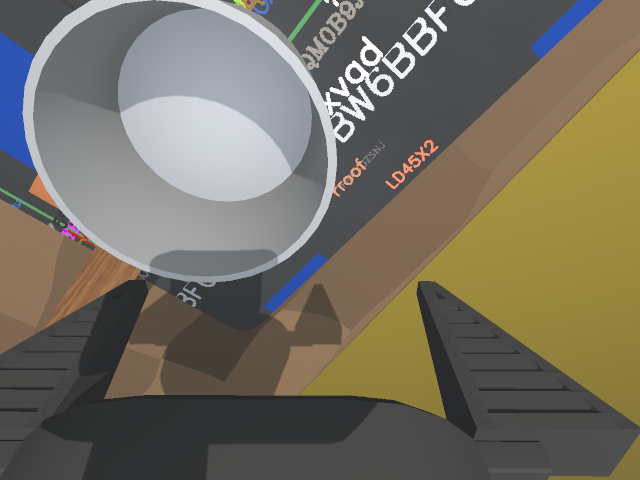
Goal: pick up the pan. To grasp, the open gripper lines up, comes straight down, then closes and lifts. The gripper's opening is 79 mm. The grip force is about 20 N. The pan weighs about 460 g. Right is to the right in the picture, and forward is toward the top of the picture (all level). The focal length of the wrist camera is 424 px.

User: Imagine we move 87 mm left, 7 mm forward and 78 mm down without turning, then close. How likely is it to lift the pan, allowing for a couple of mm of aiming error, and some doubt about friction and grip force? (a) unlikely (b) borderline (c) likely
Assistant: c
